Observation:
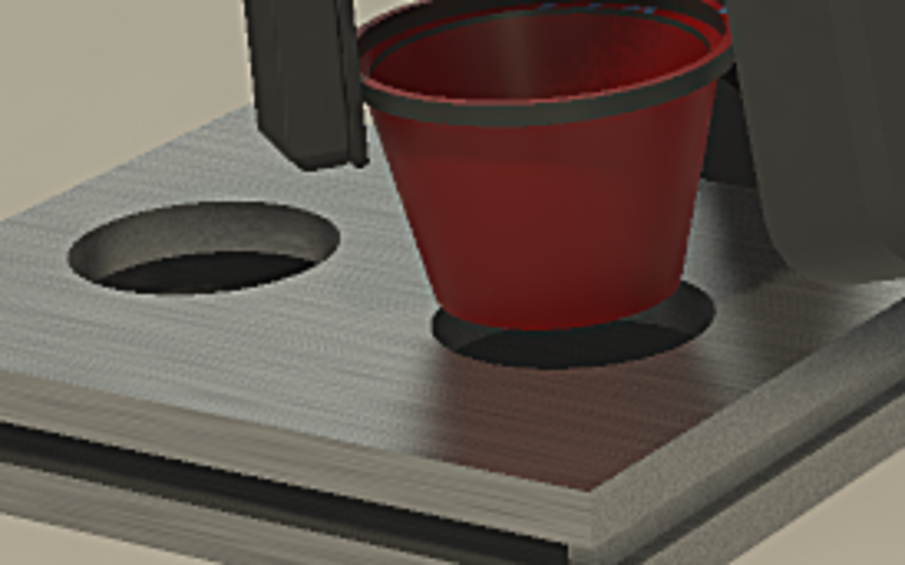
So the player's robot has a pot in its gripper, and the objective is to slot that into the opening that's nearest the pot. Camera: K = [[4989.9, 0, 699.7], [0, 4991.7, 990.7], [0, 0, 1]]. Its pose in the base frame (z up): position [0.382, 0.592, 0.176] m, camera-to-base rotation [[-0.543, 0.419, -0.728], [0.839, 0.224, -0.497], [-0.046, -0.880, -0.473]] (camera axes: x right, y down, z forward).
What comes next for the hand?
Move the pot 1 mm to the right and 4 mm nearer to the camera. Then guide it straight in.

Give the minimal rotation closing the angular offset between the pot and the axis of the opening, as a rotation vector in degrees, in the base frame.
[-1, -1, 0]

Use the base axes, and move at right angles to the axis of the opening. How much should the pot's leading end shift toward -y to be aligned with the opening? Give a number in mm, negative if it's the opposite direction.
-4

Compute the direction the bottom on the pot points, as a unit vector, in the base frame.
[-0.01, 0.01, -1.00]

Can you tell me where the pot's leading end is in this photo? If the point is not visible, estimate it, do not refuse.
[558, 284]

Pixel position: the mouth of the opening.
[573, 317]

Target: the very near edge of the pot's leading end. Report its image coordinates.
[560, 328]

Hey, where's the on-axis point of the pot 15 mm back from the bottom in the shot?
[545, 128]

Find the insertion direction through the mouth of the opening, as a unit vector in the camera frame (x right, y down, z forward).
[0.05, 0.88, 0.47]

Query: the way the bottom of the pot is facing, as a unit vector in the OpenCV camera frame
[0.06, 0.88, 0.48]

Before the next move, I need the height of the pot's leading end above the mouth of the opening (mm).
2

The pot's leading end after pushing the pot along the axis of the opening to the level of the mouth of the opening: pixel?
[559, 300]

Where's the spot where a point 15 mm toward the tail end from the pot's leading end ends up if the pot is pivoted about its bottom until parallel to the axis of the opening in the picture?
[548, 127]
